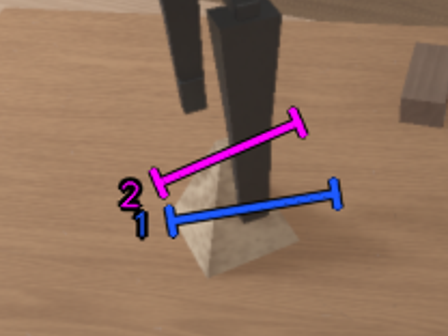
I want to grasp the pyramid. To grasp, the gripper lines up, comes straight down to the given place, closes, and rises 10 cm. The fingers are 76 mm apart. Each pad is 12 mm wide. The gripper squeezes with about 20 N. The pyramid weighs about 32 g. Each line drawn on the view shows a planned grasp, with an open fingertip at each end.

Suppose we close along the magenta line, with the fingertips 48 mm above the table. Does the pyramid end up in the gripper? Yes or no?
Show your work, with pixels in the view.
Open fingertips: (158, 183) and (297, 122)
Way in: clear.
The fingers overlap it by 7 mm from their tips.
Width at the pads: 12 mm
Once gripped, the pads press on it about 20° from head-on.
Weight: about 32 g
Center of mass: (231, 203), 0 mm horizontally from the middle of where it's gripped
The pads can hold that.
Answer: Yes
